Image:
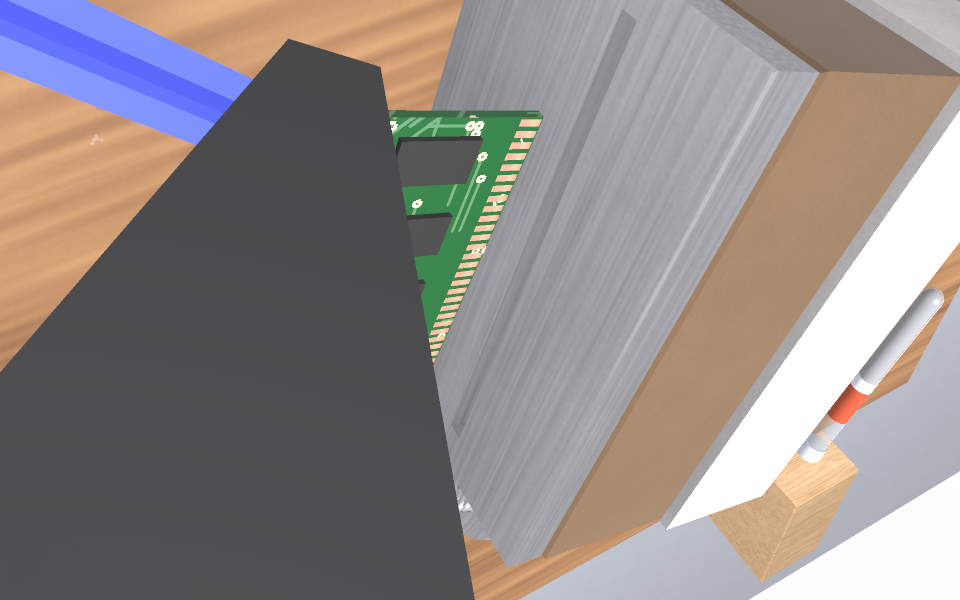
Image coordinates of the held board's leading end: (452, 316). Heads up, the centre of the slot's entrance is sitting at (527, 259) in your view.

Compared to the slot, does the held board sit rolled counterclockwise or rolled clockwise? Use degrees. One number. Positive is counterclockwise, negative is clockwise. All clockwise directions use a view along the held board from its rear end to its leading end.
-4
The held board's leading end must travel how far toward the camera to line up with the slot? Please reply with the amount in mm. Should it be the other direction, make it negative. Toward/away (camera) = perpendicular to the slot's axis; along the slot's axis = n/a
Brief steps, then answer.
Leading end at (452, 316), slot at (527, 259)
Gap along the axis ≈ 7.7 mm
Pushed straight in, it lands at (488, 311)
Its miss has a component of 44.7 px away from the camera
Scale that way ≈ 3.32 px/mm
Offset = 44.7 / 3.32 = 13.5 mm
Answer: 13.5
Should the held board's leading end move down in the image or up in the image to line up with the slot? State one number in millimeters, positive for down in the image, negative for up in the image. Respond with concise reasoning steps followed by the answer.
Leading end at (452, 316), slot at (527, 259)
Gap along the axis ≈ 7.7 mm
Pushed straight in, it lands at (488, 311)
Its miss has a component of 46.4 px down in the image
Scale that way ≈ 5.79 px/mm
Offset = 46.4 / 5.79 = 8.0 mm
Answer: -8.0
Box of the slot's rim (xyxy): [451, 10, 636, 437]
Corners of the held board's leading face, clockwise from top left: (534, 122), (539, 128), (393, 457), (390, 450)
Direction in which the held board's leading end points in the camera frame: [0.83, -0.11, 0.55]
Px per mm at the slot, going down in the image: 6.0
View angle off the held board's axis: 59 degrees
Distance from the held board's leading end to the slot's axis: 15.7 mm
